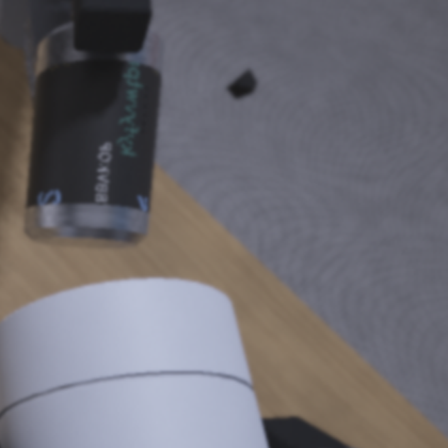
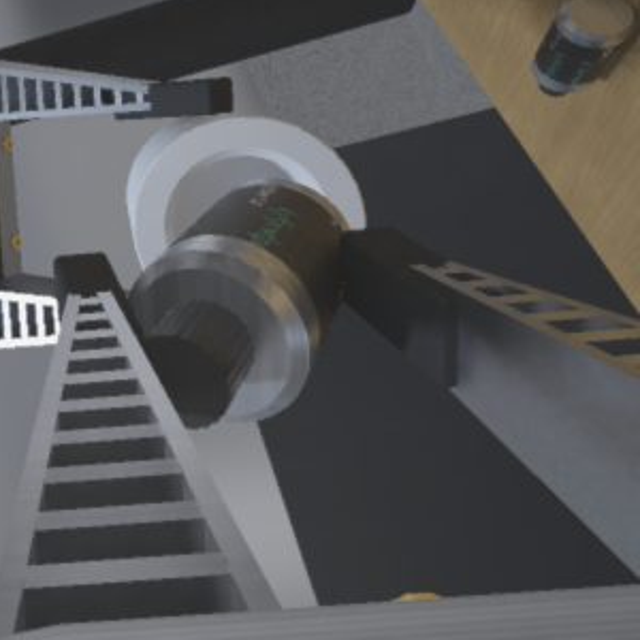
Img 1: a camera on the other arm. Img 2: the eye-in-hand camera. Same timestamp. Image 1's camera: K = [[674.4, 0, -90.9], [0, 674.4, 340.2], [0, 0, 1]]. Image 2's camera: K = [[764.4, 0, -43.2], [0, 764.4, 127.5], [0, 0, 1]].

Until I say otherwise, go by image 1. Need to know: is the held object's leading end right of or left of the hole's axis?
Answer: Left
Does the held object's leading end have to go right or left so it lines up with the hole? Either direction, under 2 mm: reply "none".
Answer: none
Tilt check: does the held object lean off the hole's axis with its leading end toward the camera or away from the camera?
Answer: Away
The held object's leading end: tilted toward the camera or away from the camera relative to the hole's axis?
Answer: Away
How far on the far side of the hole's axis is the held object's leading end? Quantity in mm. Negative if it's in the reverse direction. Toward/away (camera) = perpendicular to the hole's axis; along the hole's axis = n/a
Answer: 2
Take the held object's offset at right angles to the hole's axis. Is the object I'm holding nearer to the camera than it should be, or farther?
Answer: It's farther than it should be.
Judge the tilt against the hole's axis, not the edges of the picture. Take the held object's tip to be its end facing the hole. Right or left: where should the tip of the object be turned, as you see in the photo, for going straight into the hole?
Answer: right
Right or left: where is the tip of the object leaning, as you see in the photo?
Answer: left
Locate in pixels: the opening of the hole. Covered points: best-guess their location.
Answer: [103, 332]
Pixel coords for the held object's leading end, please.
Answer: [83, 243]
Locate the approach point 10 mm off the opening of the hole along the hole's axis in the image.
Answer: [96, 288]
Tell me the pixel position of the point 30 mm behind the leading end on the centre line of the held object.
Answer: [95, 103]
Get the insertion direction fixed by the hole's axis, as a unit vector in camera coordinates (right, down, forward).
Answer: [0.05, 0.93, -0.37]
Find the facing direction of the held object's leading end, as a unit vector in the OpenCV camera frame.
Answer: [-0.07, 1.00, 0.06]
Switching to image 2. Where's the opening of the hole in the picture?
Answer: [246, 226]
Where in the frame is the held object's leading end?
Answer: [280, 243]
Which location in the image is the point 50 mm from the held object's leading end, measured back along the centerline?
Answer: [192, 363]
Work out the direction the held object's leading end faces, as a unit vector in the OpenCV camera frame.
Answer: [0.57, -0.21, 0.79]
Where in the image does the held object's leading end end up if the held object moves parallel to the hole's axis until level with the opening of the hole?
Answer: [257, 223]
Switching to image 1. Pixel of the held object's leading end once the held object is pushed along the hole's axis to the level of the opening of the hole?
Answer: [99, 336]
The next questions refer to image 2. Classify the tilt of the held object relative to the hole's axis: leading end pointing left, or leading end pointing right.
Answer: Right
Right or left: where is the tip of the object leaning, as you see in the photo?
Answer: right
